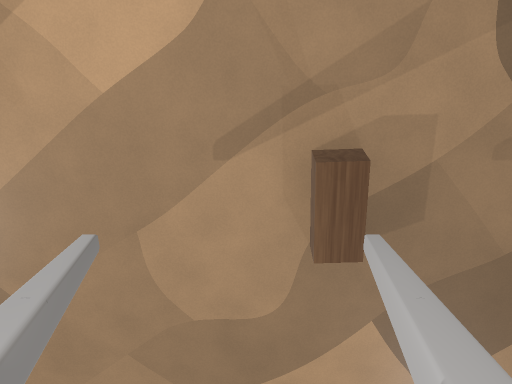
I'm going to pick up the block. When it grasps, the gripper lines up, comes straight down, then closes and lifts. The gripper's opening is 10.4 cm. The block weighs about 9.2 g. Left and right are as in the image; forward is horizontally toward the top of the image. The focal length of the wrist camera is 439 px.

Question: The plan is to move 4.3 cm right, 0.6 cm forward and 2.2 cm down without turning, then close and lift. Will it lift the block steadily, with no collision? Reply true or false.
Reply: true

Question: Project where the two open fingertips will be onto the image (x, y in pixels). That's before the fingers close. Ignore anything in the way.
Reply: (212, 204) and (453, 204)
